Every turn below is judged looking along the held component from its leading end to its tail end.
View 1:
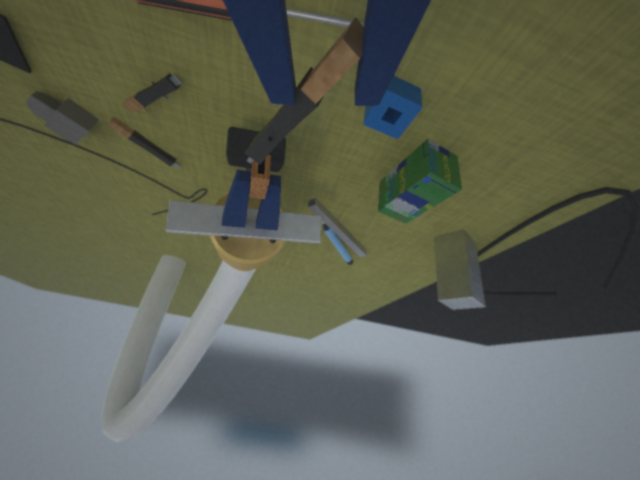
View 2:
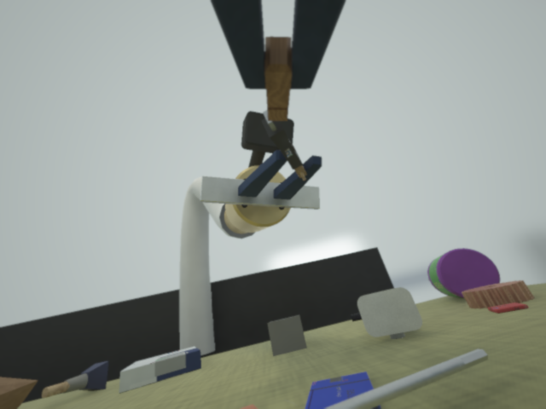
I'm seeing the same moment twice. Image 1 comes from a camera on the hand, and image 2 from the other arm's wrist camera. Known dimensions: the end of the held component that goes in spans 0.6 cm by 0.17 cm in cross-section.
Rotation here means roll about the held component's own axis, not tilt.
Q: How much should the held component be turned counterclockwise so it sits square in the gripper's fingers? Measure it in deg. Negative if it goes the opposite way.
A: -24
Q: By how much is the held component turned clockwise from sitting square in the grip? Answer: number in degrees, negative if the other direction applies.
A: -24
